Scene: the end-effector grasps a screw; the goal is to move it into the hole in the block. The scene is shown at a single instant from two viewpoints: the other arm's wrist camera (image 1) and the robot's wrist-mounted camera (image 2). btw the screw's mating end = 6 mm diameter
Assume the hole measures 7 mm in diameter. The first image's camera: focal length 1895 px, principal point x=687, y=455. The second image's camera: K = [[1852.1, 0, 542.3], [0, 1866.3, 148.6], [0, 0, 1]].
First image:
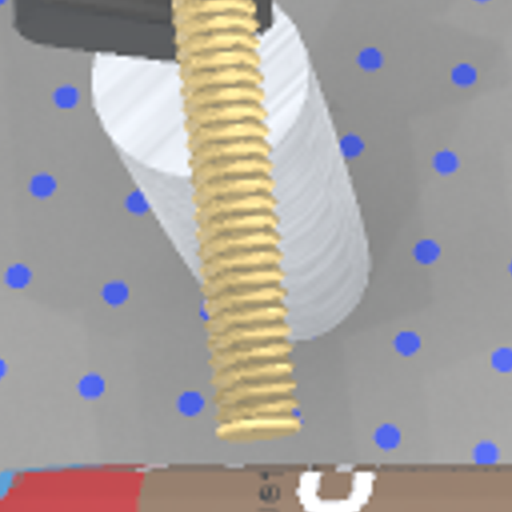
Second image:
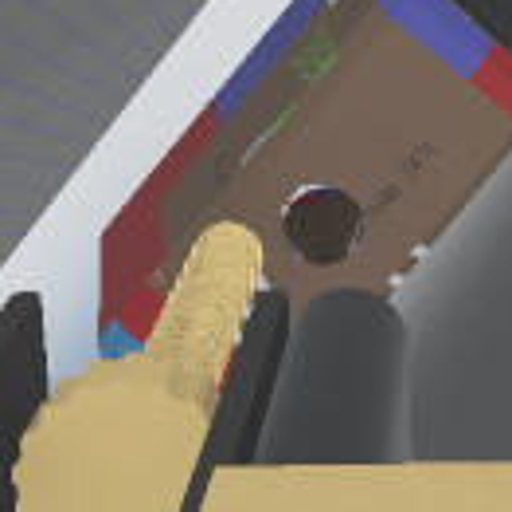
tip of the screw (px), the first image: x=259, y=434
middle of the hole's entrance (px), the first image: x=335, y=467
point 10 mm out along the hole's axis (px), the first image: x=335, y=317
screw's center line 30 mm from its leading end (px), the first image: x=215, y=22
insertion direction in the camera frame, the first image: [0.00, 1.00, 0.03]
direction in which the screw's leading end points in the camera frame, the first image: [0.13, 0.98, -0.13]
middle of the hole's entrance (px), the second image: x=323, y=226
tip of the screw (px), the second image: x=228, y=254
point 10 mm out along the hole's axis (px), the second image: x=337, y=264
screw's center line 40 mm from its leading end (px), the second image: x=141, y=460
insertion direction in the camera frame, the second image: [-0.22, -0.26, 0.94]
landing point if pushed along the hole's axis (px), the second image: x=227, y=246
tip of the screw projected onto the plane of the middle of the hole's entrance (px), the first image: x=259, y=465

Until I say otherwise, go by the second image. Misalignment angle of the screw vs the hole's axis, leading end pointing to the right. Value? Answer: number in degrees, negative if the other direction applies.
+11.3

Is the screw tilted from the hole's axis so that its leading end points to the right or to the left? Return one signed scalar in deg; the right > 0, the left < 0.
+11.3

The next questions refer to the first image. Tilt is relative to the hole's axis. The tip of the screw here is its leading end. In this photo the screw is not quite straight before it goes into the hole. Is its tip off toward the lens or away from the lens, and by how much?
Toward the lens, 10.1°
